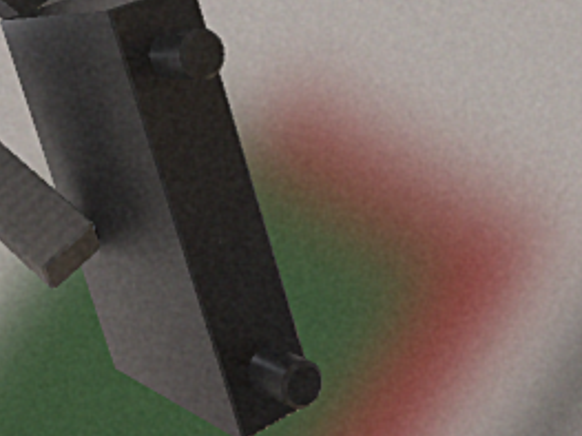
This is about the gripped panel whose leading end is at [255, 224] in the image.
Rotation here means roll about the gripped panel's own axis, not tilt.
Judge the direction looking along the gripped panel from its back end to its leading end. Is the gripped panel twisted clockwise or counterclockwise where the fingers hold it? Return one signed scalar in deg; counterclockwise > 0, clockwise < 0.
19
